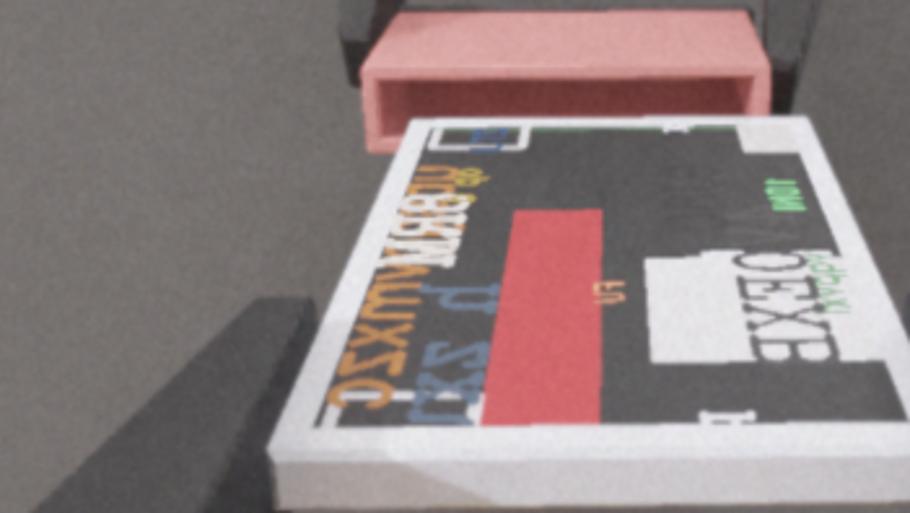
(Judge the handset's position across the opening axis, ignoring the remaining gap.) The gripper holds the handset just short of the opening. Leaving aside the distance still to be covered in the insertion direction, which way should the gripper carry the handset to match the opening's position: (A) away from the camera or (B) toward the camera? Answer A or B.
A
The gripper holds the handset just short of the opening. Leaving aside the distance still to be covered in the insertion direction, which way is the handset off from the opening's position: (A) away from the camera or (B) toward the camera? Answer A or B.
B
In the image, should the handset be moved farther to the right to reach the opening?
No
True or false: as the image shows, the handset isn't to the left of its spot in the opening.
True
